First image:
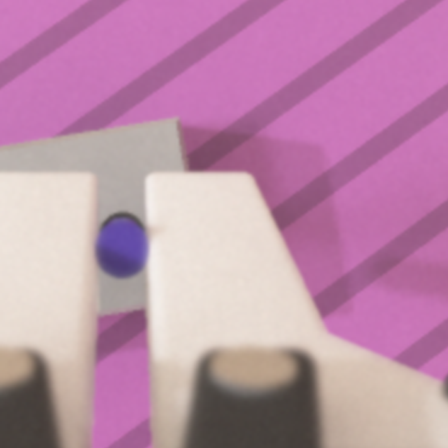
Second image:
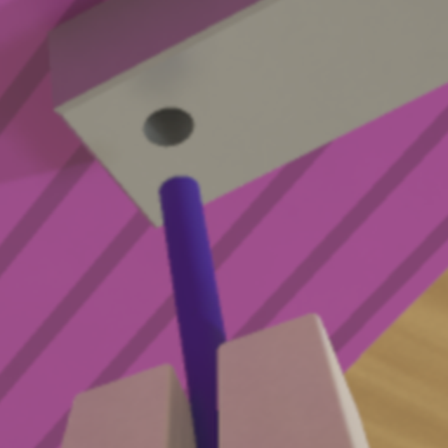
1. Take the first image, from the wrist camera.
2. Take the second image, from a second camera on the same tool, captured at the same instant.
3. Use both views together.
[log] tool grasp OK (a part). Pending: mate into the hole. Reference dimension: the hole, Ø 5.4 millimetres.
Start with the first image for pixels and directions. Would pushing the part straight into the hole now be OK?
Yes. It's lined up and straight, so push it straight in.

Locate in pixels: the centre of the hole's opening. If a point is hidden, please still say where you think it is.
(122, 235)

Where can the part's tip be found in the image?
(122, 237)

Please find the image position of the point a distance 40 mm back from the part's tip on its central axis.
(122, 249)

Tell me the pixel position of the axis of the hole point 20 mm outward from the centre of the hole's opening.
(122, 239)

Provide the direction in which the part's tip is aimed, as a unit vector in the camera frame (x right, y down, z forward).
[0.00, 0.13, 0.99]

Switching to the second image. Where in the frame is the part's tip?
(179, 190)

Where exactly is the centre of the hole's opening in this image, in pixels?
(168, 127)

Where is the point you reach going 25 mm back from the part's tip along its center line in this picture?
(211, 390)

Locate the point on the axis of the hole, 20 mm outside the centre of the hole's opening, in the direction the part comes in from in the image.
(191, 266)

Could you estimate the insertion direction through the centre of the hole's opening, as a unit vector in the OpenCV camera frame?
[-0.13, -0.57, 0.81]

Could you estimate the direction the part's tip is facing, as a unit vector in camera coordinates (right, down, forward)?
[-0.13, -0.57, 0.81]

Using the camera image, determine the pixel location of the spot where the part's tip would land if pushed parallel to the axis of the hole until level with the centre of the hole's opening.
(168, 127)

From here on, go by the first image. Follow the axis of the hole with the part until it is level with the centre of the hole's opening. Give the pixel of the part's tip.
(122, 235)
